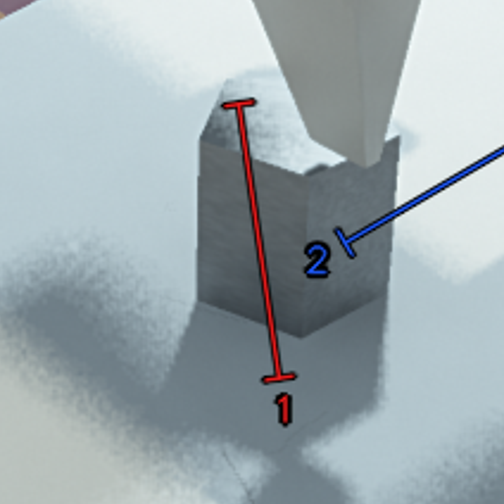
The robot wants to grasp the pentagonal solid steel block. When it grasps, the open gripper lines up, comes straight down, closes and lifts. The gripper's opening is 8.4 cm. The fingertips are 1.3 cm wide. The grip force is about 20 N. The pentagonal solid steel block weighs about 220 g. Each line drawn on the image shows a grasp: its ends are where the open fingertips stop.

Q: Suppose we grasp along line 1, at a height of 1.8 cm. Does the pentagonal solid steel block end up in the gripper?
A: Yes.
